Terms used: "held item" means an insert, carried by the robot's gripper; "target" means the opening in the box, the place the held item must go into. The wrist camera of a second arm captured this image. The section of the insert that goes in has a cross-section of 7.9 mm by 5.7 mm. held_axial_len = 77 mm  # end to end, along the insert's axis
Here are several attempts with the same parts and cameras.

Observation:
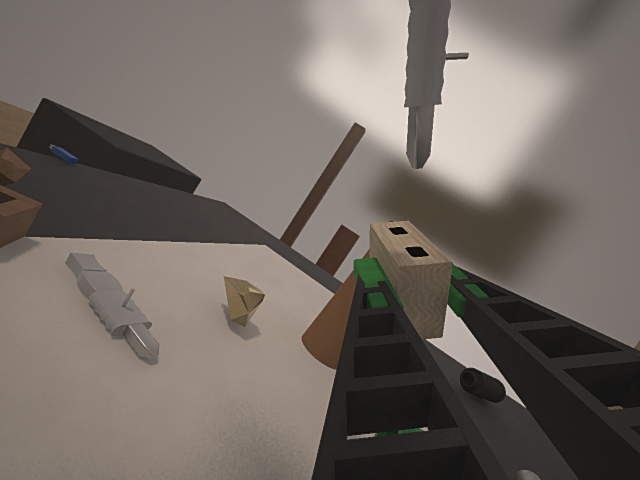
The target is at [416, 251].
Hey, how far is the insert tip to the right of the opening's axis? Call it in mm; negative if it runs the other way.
-2
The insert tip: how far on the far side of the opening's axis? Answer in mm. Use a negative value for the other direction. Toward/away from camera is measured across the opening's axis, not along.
3
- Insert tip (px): [417, 167]

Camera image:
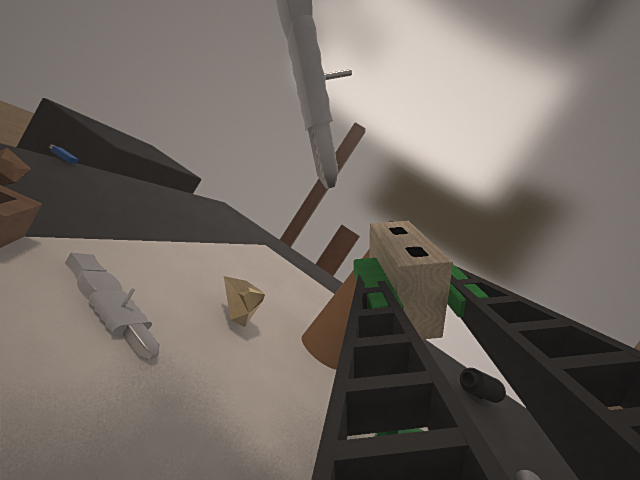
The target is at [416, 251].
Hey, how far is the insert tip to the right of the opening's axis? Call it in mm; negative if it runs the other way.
-29
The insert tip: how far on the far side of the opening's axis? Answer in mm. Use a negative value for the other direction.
-8
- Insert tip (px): [330, 187]

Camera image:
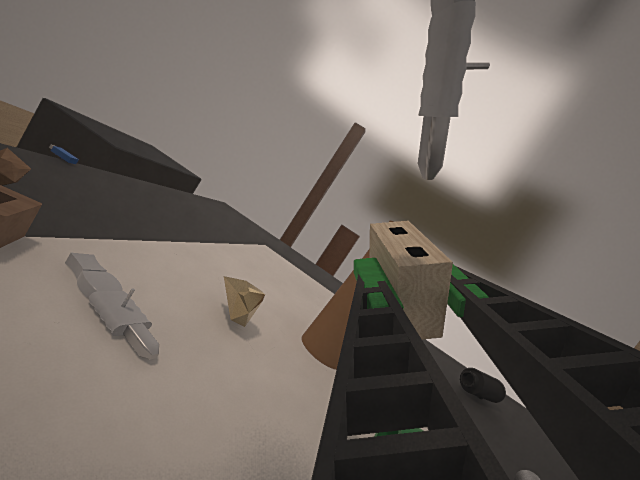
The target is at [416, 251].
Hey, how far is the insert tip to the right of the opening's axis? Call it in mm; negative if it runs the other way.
2
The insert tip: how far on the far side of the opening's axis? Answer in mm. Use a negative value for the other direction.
1
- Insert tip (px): [427, 178]

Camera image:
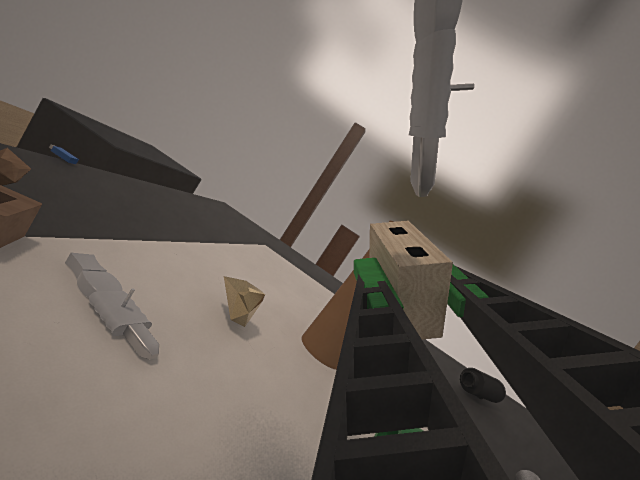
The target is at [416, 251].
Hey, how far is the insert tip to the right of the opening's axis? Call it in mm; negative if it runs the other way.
0
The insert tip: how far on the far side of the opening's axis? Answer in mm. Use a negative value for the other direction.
0
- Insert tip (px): [421, 195]

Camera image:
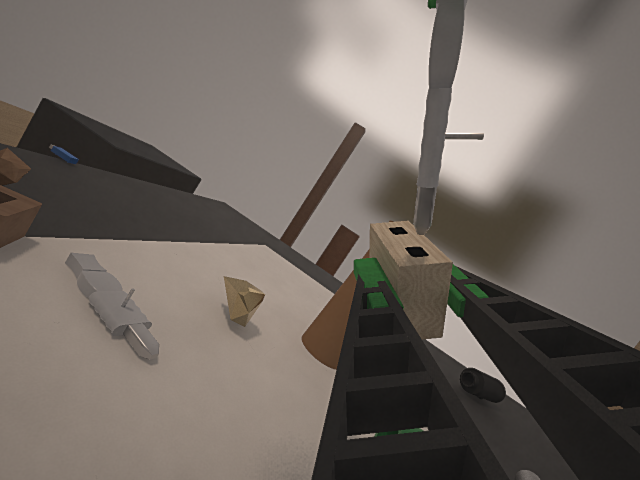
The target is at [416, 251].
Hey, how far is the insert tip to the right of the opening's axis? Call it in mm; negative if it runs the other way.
1
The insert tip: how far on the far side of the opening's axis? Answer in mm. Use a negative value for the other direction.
-2
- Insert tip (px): [421, 232]

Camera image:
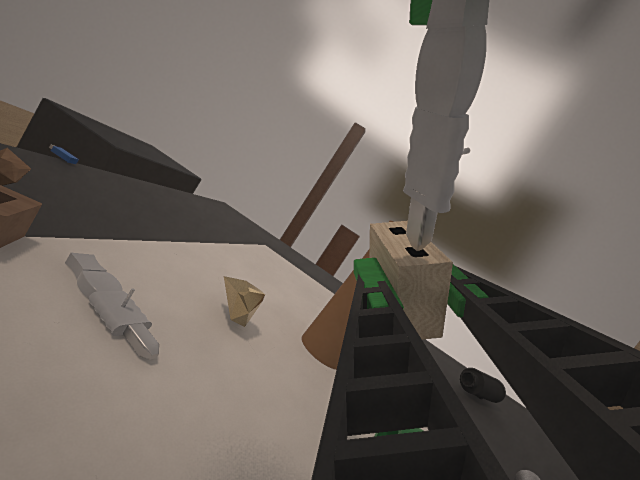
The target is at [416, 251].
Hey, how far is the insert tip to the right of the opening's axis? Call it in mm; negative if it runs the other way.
0
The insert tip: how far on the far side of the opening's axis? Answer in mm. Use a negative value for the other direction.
-3
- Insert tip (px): [416, 247]

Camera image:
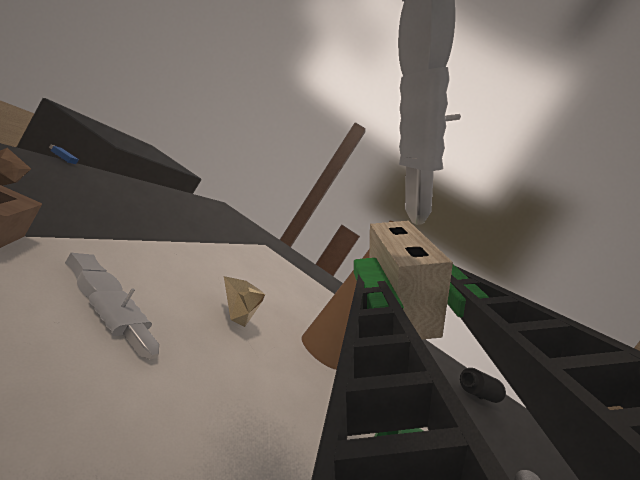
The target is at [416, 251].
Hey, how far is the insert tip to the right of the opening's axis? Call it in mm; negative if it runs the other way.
0
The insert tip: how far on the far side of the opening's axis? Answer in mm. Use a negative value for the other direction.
-3
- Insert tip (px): [417, 222]
